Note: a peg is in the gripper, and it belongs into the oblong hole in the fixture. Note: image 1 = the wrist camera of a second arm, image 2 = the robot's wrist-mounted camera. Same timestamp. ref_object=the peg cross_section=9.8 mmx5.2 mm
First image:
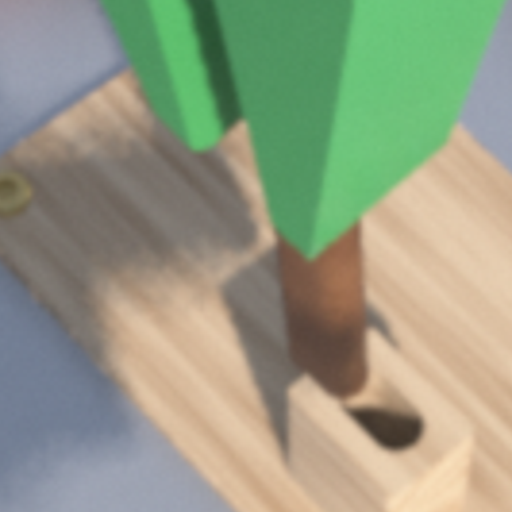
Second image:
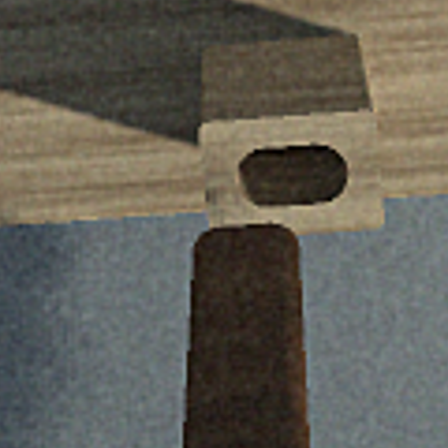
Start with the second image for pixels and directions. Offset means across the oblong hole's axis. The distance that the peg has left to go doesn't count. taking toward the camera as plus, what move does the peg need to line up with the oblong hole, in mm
+3.4 mm
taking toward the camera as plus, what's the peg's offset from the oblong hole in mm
-3.4 mm
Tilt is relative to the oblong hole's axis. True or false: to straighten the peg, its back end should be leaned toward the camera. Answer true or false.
true
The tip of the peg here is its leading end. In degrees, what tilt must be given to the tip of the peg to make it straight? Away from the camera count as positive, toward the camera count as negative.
+2.9°
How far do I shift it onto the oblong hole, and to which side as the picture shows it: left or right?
4.6 mm to the right
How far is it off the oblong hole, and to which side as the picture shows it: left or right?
4.6 mm to the left
